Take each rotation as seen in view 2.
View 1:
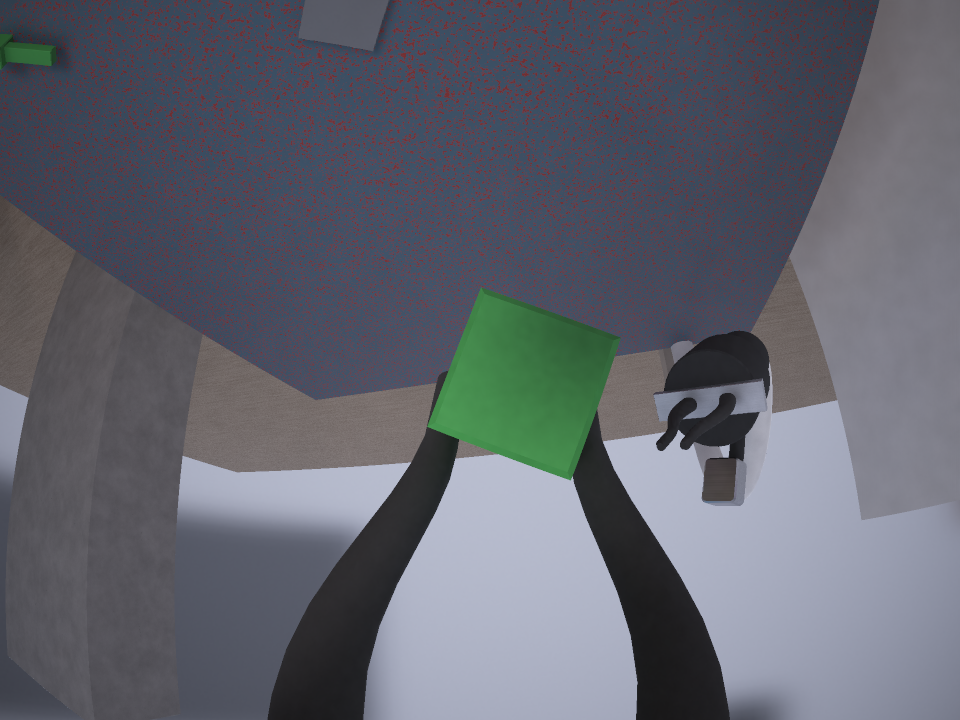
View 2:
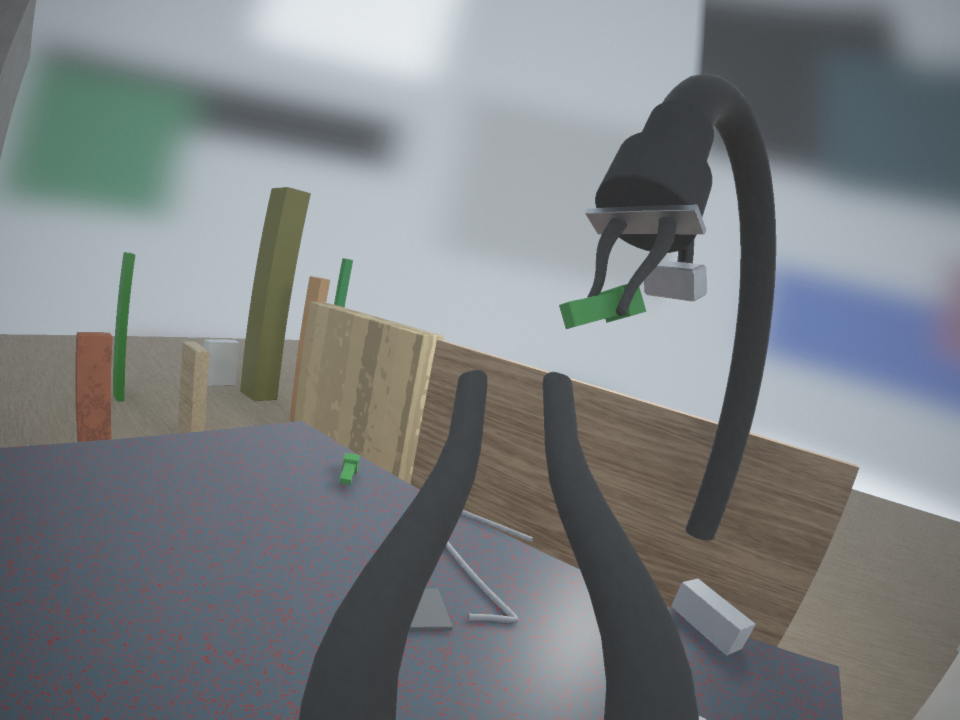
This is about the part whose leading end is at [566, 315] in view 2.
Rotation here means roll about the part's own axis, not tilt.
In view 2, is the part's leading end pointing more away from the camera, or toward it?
Toward

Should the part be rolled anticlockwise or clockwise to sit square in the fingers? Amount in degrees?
Clockwise, 19 degrees
